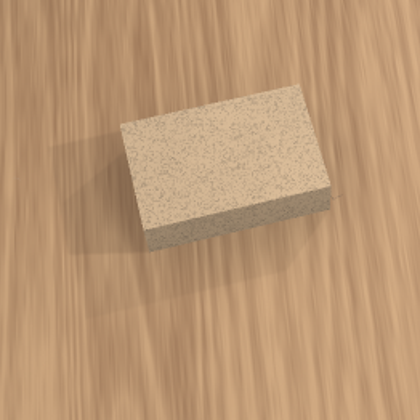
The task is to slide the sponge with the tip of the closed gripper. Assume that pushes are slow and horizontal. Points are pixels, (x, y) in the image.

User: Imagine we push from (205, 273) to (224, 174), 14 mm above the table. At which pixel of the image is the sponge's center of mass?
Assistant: (225, 167)

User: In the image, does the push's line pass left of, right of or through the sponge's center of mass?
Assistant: Through it

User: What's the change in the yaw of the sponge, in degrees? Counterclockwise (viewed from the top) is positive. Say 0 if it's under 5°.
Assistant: 0
